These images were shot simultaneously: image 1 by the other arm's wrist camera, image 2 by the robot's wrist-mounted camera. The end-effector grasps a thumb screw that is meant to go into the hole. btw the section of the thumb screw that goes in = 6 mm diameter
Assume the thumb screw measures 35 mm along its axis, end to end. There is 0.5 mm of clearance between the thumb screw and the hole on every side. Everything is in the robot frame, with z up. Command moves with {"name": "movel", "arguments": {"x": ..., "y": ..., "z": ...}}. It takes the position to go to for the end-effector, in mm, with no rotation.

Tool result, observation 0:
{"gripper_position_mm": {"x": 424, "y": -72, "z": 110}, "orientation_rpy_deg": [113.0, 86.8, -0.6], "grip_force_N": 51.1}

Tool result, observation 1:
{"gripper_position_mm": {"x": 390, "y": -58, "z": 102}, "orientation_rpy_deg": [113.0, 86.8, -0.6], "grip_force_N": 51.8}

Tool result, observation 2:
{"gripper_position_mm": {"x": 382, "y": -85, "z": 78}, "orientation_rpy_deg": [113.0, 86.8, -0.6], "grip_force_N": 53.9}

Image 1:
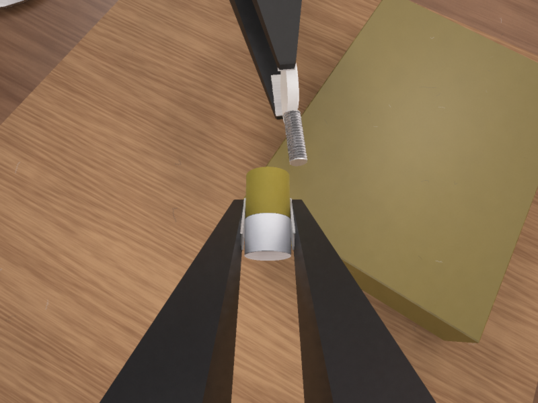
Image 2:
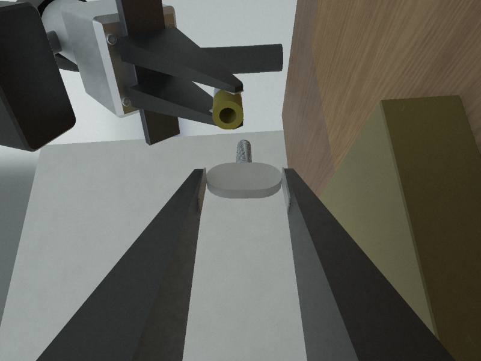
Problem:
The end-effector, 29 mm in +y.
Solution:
{"name": "movel", "arguments": {"x": 382, "y": -56, "z": 78}}

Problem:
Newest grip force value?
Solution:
53.9 N

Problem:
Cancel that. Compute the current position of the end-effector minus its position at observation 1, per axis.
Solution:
{"x": -8, "y": -27, "z": -24}

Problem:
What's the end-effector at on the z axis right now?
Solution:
78 mm
